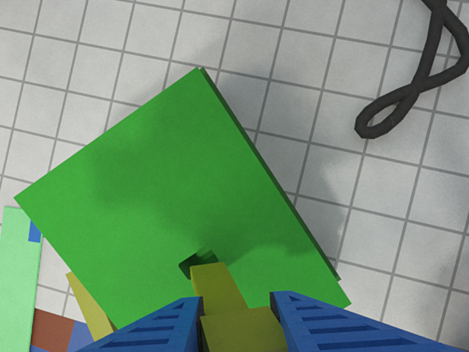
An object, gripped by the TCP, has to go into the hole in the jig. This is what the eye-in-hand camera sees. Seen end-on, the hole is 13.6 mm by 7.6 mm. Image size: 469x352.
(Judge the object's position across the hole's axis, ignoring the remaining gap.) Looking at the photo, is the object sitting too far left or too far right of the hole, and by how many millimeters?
Too far right, 4 mm
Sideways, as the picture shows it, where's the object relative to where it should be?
Too far right
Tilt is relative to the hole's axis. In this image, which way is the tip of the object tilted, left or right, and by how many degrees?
Left, 12 degrees
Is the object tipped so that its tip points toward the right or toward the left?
Its tip points toward the left.
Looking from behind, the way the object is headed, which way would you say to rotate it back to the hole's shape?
Counterclockwise.
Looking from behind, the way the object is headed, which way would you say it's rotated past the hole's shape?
Clockwise.
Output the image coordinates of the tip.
(207, 272)
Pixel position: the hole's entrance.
(198, 263)
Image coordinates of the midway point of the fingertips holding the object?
(238, 324)
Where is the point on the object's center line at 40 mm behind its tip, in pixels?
(233, 333)
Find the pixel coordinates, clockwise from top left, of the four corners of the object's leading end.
(189, 266), (224, 261), (225, 277), (191, 282)
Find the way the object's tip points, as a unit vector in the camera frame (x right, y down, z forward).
[-0.21, -0.24, 0.95]
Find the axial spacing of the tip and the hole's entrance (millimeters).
7 mm
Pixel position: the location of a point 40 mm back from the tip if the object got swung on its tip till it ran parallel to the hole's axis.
(199, 330)
